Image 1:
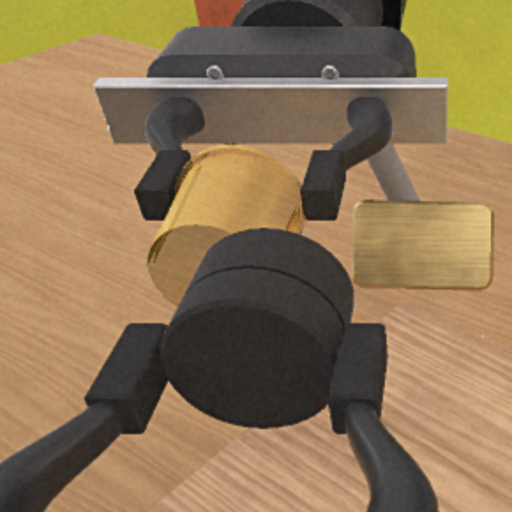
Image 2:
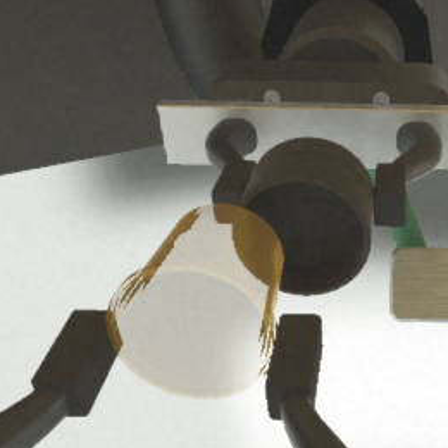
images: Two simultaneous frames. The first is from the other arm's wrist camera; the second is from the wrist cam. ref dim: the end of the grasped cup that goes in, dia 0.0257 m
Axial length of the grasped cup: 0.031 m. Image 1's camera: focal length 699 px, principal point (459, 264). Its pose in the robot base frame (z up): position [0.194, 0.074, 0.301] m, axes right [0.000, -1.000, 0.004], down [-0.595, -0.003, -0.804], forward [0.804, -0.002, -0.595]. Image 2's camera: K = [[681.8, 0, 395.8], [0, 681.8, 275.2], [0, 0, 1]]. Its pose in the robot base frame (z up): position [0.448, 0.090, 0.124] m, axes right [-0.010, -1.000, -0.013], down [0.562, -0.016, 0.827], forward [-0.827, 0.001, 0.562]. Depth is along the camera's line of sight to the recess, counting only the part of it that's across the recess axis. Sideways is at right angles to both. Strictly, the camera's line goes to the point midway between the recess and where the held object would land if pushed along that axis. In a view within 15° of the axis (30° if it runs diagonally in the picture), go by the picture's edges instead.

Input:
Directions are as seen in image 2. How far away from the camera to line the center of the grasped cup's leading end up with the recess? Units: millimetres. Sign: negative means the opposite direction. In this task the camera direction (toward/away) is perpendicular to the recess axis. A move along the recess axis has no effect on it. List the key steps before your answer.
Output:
Image 2: leading end at (227, 253), recess at (301, 240)
Image 1: leading end at (207, 274), recess at (277, 292)
Let g be the gap along the axis, d the offset away from image 2's camera, and s the offset to the right in image 2
s ≈ -15.2 mm
In image 2 it looks 7.1 mm out along the axis: 0.52 g + 0.85 d + 0.08 s = 7.1
In image 1 it looks -15.3 mm across the axis (right is positive): -0.69 d + 0.73 s = -15.3
Solving: g = 6.0 mm, d = 6.1 mm
=> -6.1
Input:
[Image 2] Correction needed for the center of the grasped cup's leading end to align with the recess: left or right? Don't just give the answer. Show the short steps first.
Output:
Leading end at (227, 253), recess at (301, 240)
Gap along the axis ≈ 5.9 mm
Pushed straight in, it lands at (232, 240)
Its miss has a component of 65.2 px left
Scale that way ≈ 4.3 px/mm
Offset = 65.2 / 4.3 = 15.2 mm
=> Right
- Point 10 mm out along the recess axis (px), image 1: (286, 264)
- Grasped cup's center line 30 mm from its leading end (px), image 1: (242, 204)
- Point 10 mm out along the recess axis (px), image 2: (295, 262)
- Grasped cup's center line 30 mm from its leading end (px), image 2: (193, 334)
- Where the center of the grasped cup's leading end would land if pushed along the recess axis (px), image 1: (199, 290)
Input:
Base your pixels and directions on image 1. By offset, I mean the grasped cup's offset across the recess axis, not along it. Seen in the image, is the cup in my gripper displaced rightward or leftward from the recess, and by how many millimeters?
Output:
Leftward, 14.8 mm
